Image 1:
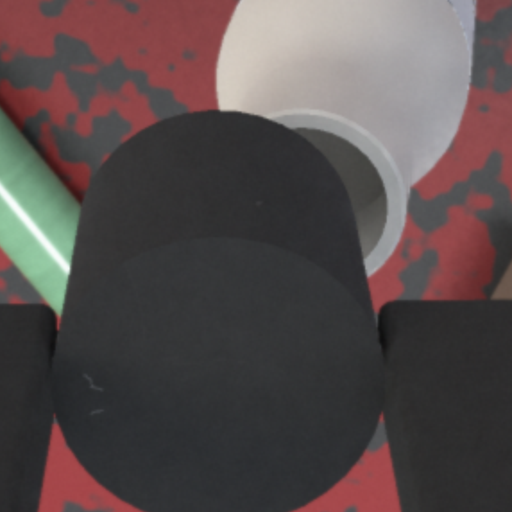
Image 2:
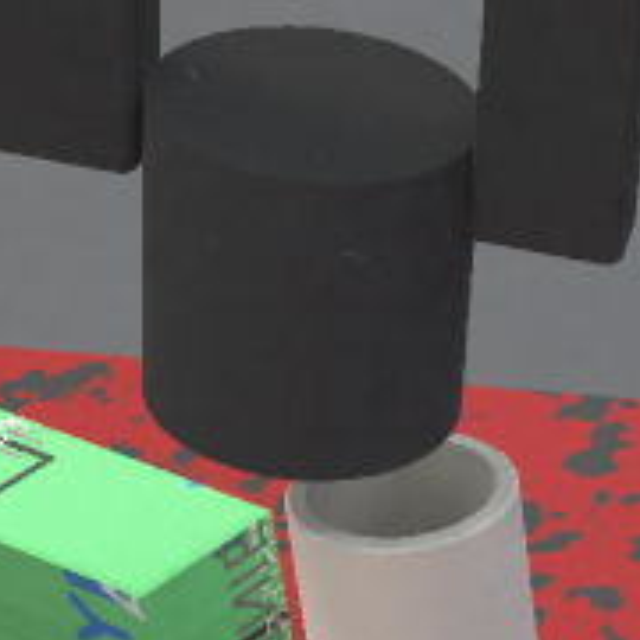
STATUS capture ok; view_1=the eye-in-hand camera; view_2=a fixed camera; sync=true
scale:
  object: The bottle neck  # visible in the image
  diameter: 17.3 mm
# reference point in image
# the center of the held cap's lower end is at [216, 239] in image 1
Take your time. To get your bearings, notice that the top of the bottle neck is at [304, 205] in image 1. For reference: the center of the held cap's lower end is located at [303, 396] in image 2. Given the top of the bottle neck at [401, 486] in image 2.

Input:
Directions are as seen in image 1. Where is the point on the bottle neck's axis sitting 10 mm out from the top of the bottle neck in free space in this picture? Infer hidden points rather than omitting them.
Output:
[289, 256]
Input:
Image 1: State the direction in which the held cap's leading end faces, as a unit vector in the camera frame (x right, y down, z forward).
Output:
[0.01, -0.44, 0.90]
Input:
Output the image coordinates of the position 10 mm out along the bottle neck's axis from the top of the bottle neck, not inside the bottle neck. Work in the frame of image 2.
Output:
[385, 368]
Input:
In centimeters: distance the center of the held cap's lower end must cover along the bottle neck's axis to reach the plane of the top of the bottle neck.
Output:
0.75 cm
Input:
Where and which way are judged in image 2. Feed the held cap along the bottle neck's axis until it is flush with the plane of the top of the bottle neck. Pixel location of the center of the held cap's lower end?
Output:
[317, 485]
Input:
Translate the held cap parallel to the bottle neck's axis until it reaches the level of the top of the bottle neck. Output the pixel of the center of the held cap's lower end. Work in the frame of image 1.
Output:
[231, 202]
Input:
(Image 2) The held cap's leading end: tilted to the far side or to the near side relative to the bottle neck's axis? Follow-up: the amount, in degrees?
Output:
Far side, 3°
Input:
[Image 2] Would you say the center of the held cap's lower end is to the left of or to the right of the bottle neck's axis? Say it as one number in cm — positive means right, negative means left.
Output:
-0.61
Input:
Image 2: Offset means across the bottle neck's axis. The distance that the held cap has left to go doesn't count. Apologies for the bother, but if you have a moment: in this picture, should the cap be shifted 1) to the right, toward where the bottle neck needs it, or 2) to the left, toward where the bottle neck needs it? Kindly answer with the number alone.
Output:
1
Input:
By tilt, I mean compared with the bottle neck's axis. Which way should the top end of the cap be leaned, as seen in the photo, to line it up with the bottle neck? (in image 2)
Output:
Left
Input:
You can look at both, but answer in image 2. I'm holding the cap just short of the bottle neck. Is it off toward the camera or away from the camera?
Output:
It's off away from the camera.
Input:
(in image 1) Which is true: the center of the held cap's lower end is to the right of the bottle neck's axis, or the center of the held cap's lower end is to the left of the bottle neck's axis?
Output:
Left
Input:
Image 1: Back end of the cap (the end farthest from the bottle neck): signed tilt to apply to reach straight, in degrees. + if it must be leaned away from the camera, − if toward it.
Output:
3°
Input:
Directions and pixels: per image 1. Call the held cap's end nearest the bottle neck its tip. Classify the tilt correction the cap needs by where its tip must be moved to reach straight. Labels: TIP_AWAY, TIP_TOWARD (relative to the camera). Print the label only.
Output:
TIP_TOWARD
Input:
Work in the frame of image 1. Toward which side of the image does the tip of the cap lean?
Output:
Left
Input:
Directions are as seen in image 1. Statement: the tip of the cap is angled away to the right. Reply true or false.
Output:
false
